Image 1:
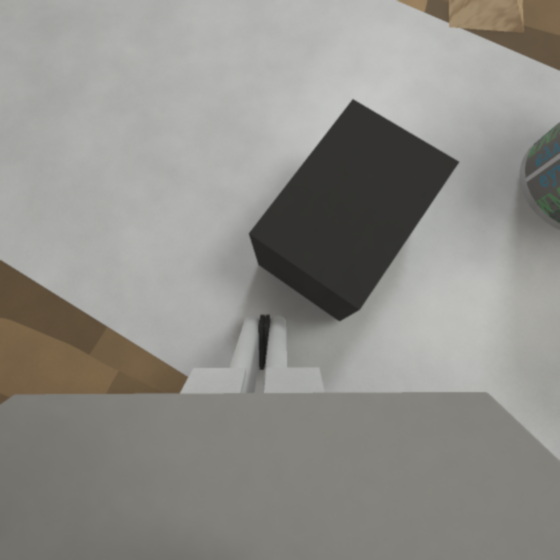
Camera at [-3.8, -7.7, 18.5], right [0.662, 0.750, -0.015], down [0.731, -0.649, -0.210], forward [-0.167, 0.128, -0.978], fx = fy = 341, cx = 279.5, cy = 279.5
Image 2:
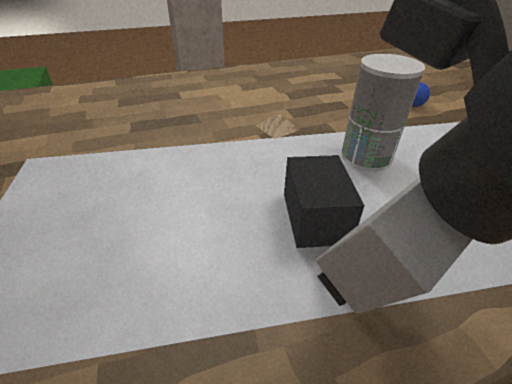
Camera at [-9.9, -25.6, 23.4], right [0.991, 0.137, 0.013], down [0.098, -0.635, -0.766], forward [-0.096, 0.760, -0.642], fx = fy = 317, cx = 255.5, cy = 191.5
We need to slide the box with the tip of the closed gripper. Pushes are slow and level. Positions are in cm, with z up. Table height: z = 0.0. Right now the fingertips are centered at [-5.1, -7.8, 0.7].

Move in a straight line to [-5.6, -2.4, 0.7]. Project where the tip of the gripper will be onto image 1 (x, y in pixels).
[336, 261]

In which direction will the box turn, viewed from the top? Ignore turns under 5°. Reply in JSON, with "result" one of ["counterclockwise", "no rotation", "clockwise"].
{"result": "counterclockwise"}
